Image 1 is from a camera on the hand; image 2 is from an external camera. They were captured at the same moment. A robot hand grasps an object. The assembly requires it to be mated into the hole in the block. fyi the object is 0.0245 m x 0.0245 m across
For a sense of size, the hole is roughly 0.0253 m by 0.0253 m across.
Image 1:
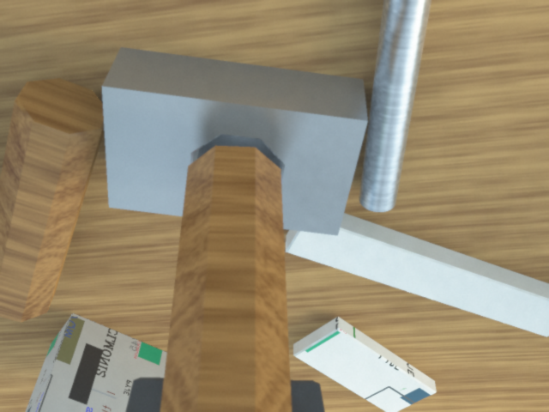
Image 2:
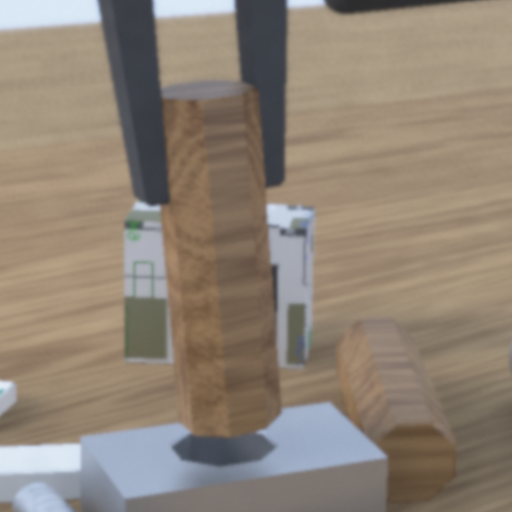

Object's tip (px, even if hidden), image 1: (234, 180)
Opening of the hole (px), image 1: (236, 174)
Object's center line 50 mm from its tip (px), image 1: (228, 335)
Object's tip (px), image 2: (231, 420)
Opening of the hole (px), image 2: (223, 445)
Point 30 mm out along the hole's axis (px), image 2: (225, 340)
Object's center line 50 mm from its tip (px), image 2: (216, 239)
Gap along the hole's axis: 9.0 mm
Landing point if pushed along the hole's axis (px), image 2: (230, 452)
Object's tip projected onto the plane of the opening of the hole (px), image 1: (237, 160)
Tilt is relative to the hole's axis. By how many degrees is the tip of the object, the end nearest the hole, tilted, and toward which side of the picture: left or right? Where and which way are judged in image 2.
5° to the right
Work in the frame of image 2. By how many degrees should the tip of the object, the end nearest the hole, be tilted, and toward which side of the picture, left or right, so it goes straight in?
5° to the left
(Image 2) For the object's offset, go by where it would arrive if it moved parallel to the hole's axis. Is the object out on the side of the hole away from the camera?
No
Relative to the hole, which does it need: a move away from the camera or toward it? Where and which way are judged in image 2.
away
